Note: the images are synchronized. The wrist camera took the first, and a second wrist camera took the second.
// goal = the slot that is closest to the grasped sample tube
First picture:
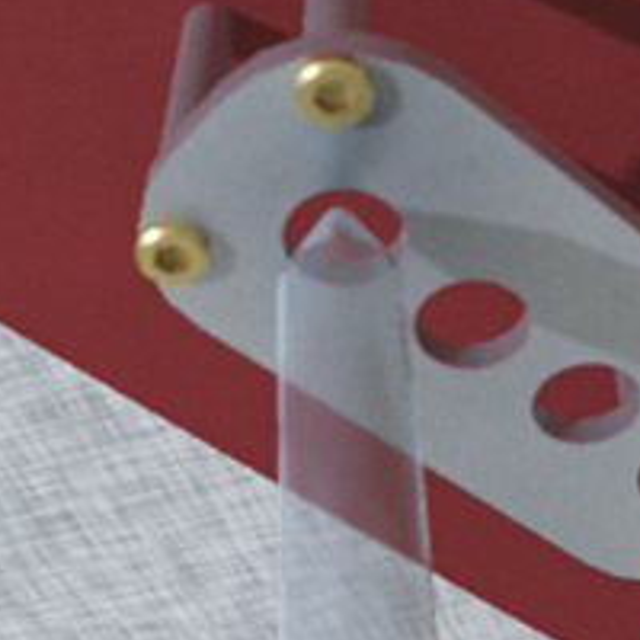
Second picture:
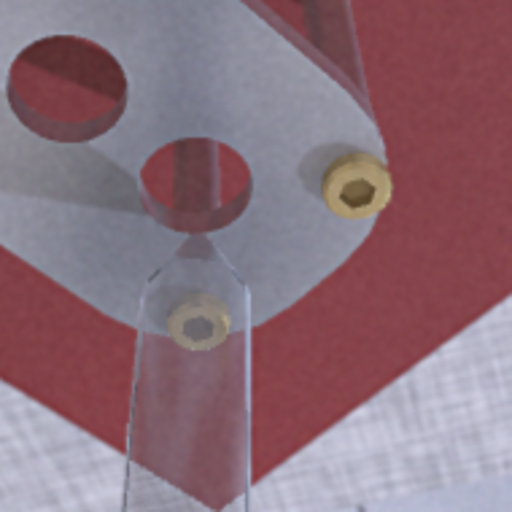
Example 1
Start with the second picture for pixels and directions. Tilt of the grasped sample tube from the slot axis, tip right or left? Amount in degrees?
right, 2°

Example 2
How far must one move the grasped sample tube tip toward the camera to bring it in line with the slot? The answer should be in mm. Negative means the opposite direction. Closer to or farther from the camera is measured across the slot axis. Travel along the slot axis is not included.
4.0
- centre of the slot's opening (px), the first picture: (344, 238)
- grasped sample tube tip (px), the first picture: (338, 219)
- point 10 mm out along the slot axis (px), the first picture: (342, 320)
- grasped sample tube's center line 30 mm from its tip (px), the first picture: (352, 511)
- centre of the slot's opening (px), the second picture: (195, 187)
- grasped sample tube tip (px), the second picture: (198, 243)
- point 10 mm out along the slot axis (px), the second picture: (196, 257)
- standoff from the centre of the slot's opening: 2.7 mm
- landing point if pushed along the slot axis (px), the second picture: (198, 224)
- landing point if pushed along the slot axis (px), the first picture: (339, 198)

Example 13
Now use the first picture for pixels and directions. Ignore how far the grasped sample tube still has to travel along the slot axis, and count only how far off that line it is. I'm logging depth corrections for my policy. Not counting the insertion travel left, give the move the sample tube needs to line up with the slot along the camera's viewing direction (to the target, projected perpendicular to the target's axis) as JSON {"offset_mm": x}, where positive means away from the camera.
{"offset_mm": 4.0}

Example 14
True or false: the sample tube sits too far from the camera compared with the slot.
False

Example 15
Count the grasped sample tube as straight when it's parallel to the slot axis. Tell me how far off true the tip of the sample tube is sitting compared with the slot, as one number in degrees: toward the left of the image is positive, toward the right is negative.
2°

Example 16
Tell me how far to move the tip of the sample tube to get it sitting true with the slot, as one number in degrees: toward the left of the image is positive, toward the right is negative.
-2°
